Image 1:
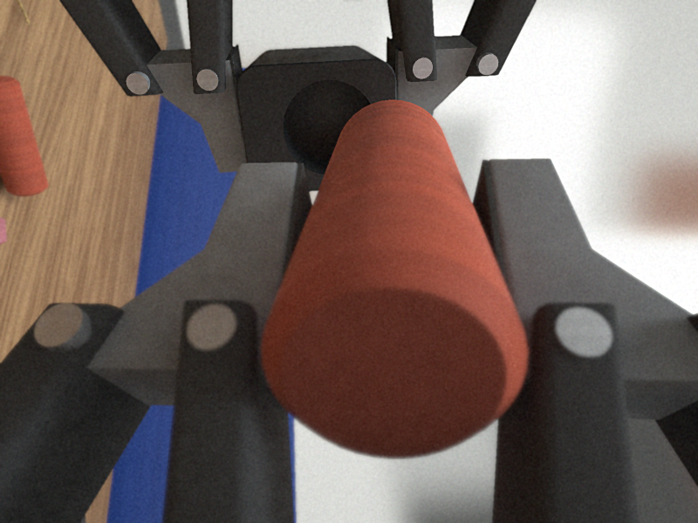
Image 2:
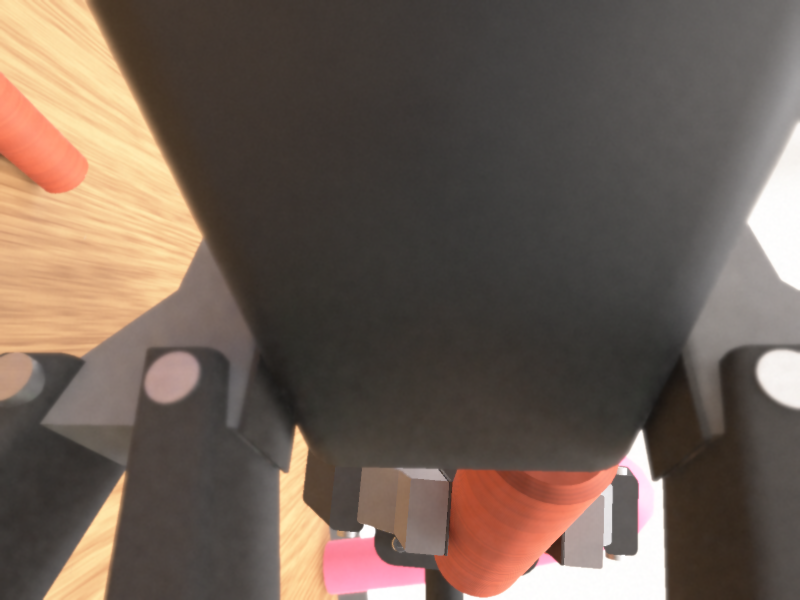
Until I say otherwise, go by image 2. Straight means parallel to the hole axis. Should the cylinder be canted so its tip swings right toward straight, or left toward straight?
Left
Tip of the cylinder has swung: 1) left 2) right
2
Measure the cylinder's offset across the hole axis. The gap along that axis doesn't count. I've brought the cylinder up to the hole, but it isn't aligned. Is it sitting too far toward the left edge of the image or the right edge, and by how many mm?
The right edge, 10.6 mm
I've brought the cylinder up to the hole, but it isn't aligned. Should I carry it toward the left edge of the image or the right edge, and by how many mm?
The left edge, 10.6 mm
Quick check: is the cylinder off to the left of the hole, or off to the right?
It's off to the right.
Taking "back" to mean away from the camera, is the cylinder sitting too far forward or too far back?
too far back
